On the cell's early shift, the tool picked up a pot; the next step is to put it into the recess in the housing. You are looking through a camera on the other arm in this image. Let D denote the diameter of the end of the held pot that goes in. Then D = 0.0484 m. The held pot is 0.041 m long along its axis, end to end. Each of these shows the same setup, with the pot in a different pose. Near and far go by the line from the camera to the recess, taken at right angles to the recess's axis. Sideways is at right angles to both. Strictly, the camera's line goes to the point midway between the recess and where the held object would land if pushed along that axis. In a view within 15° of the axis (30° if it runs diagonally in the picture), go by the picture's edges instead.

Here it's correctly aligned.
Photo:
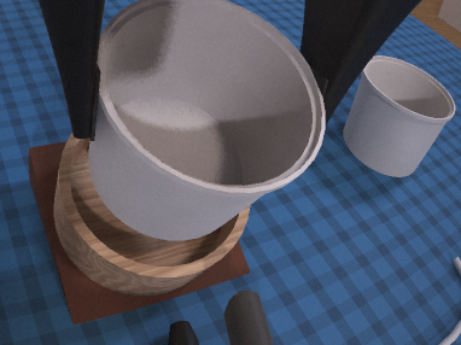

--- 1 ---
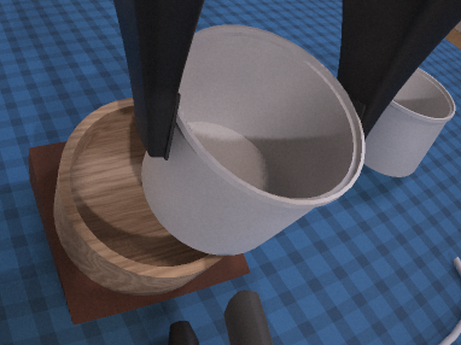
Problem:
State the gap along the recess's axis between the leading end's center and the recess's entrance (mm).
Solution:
4.4 mm

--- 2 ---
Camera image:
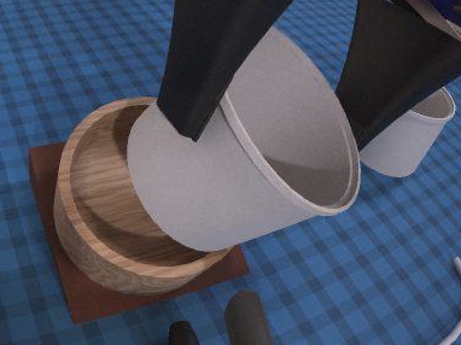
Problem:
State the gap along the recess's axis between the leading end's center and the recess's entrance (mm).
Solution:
9.0 mm

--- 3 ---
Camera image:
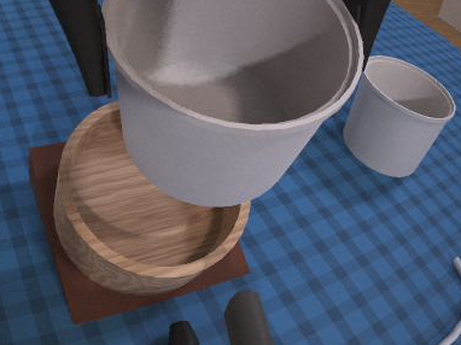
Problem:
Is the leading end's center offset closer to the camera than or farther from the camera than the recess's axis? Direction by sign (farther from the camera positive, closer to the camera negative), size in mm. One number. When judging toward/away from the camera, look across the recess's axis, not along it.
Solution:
7.1
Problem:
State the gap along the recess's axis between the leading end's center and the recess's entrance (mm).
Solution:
27.2 mm

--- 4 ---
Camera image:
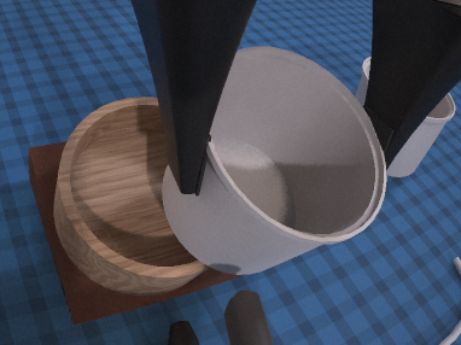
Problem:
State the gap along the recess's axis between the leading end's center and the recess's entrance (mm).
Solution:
3.4 mm

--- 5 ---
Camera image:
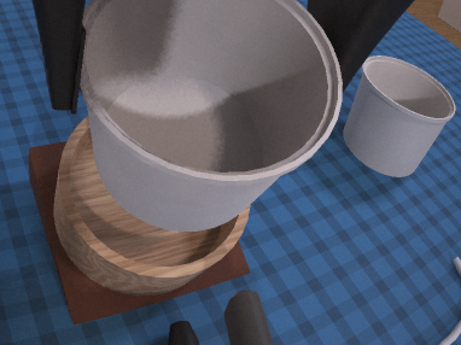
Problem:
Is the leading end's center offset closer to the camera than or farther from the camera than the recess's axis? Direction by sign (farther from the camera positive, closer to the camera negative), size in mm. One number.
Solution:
-0.9
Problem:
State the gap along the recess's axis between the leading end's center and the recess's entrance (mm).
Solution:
23.0 mm
